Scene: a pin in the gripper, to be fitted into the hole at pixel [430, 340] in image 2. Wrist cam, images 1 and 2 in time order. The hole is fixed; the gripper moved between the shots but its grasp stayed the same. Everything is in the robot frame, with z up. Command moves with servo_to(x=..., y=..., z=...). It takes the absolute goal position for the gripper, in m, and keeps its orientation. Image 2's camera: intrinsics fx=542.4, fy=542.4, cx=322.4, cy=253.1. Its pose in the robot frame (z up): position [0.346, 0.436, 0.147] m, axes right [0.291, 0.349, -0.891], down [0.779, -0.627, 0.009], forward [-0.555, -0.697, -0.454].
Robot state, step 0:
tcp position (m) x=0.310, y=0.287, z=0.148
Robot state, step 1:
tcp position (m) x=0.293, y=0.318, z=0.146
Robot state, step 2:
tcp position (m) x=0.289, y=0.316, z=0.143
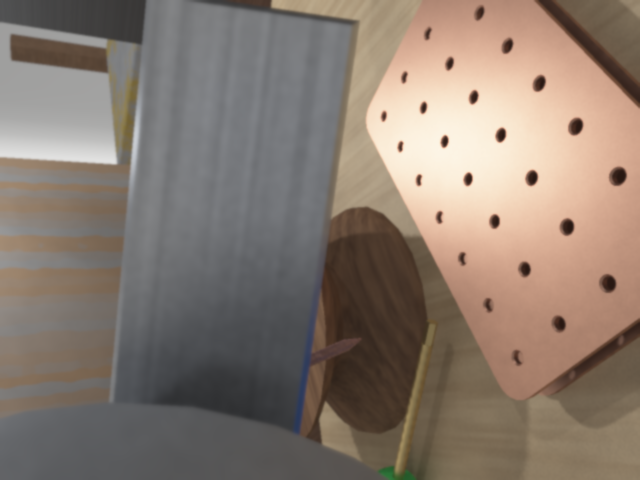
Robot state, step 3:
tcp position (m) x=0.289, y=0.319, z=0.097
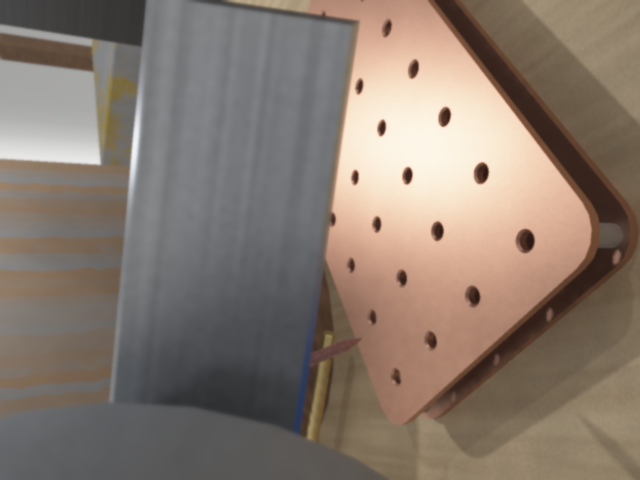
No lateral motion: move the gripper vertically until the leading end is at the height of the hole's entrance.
servo_to(x=0.289, y=0.319, z=0.079)

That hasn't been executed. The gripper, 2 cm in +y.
servo_to(x=0.289, y=0.339, z=0.097)

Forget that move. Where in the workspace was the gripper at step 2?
x=0.289, y=0.316, z=0.143

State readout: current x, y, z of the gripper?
x=0.289, y=0.319, z=0.097
